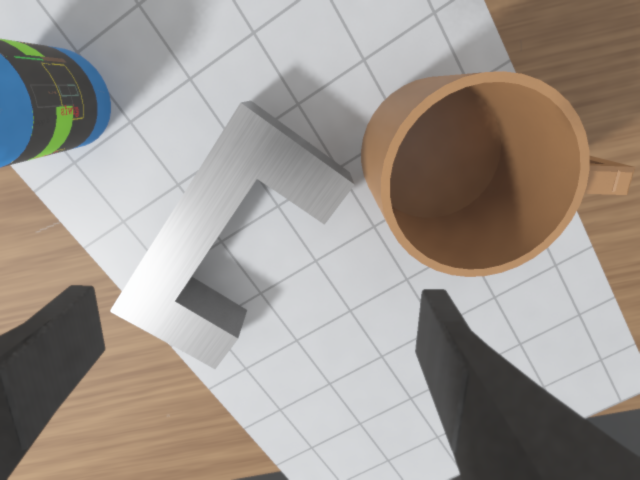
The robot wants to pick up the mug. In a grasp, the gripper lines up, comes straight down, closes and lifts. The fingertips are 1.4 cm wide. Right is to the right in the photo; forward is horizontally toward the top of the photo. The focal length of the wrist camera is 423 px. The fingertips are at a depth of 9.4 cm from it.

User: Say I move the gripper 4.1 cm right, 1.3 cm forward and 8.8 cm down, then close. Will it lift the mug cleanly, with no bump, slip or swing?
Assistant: Yes.

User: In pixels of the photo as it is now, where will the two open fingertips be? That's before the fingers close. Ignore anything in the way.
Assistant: (300, 177) and (471, 180)

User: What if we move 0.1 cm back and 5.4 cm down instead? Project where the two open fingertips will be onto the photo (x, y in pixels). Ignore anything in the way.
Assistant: (177, 240) and (382, 242)

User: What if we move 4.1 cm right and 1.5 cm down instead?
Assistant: (289, 289) and (562, 292)
